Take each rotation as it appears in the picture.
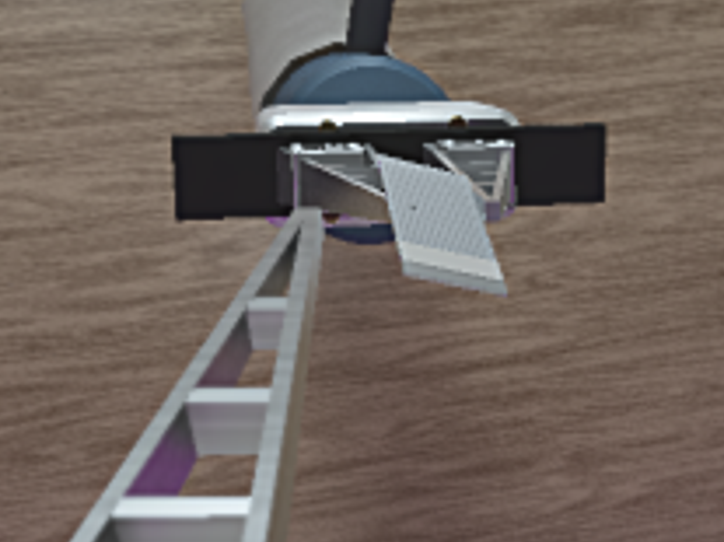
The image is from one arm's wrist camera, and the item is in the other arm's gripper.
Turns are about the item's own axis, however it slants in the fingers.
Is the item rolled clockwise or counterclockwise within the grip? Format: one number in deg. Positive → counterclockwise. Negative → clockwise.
-18

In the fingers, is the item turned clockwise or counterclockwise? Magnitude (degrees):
18° clockwise
